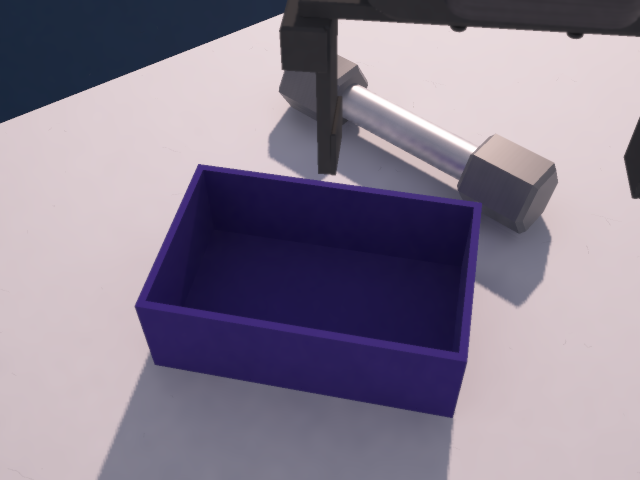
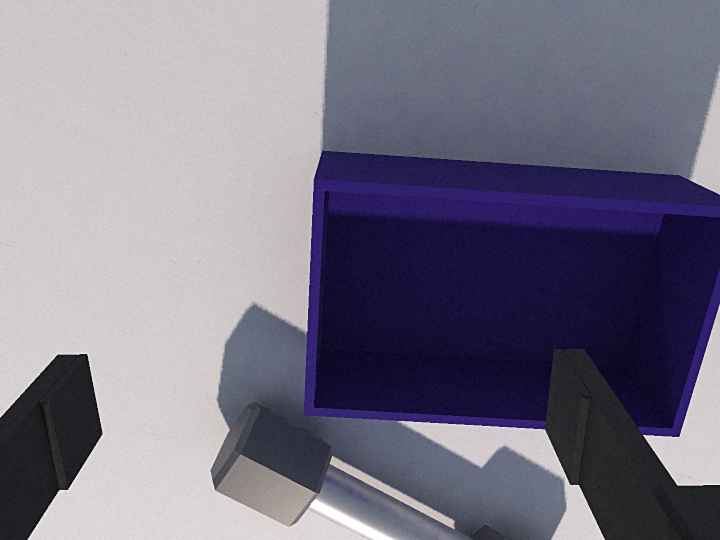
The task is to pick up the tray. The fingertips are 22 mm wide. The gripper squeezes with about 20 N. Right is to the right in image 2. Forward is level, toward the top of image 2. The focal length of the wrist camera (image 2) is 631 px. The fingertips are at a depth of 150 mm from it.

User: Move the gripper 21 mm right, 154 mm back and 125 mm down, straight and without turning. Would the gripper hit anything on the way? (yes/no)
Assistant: yes

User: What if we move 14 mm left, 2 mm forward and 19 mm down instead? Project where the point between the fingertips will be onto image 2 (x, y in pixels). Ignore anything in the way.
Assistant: (274, 346)

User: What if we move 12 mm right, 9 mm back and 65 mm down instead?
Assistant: (368, 310)
